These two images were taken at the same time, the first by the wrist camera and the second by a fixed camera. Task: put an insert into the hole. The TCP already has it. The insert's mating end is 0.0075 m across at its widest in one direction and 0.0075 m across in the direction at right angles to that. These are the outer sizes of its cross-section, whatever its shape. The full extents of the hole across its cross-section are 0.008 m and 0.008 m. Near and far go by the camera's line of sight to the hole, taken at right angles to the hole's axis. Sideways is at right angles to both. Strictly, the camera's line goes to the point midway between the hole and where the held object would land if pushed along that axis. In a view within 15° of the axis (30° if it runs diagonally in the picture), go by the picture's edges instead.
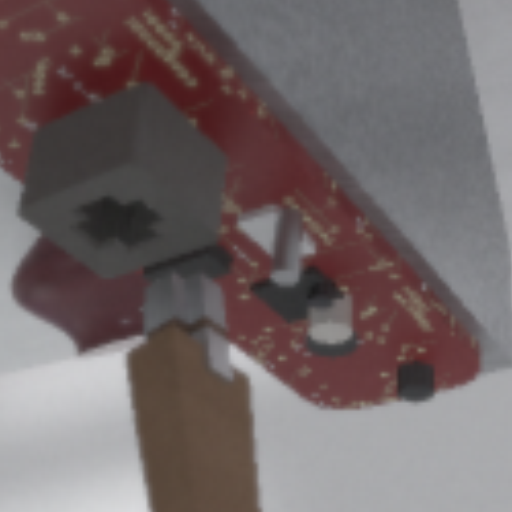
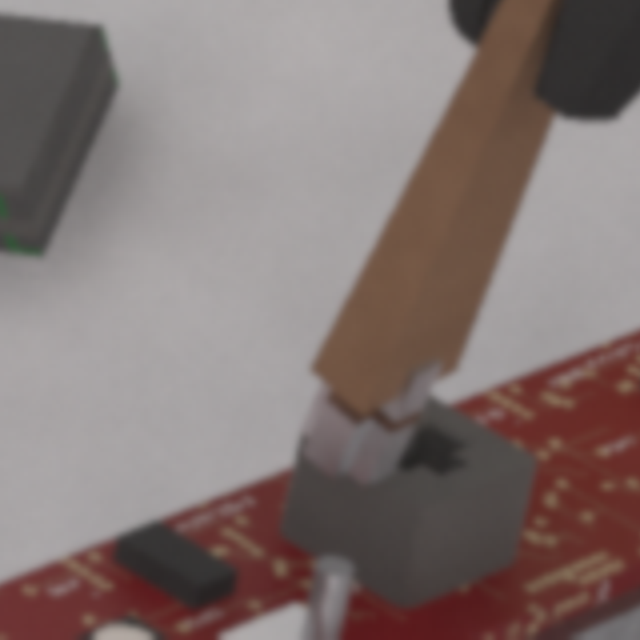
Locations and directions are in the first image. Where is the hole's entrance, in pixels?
[118, 225]
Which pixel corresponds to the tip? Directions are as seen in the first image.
[181, 294]
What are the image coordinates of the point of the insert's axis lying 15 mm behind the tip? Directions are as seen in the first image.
[194, 420]
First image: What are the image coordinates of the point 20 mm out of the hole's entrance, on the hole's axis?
[93, 416]
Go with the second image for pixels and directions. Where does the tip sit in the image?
[345, 453]
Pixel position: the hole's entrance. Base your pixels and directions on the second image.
[419, 444]
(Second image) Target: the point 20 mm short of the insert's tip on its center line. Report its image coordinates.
[432, 261]
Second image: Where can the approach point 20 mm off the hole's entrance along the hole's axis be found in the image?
[467, 230]
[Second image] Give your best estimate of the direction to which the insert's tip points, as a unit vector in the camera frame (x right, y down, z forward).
[-0.40, 0.83, 0.40]
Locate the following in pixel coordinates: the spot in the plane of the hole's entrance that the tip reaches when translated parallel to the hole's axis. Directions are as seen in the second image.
[339, 480]
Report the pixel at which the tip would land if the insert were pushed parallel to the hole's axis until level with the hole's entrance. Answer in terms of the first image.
[183, 274]
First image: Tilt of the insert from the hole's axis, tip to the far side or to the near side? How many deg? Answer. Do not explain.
far side, 8°
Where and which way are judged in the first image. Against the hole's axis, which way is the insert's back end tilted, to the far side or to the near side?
near side
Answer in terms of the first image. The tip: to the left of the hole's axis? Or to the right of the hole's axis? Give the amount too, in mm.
right, 7 mm
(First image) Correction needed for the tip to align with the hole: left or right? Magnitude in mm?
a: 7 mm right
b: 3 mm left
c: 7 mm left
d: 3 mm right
c
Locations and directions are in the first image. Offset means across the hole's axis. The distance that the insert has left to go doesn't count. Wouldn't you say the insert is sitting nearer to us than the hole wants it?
No
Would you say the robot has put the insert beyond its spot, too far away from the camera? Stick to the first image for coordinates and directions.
Yes
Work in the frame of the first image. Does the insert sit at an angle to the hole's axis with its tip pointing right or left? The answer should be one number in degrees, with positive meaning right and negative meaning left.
-9
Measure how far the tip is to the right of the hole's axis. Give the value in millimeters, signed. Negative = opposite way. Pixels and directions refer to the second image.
-6
